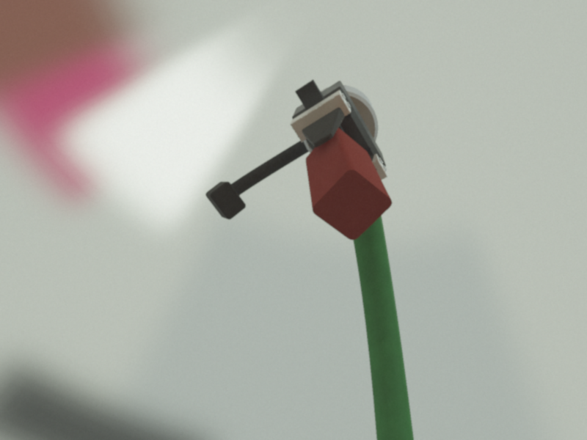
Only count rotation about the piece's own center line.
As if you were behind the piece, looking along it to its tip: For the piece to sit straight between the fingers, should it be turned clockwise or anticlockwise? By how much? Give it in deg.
18° anticlockwise

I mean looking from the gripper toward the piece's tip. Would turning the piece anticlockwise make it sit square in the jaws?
yes

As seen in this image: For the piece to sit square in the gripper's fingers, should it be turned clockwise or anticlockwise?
clockwise
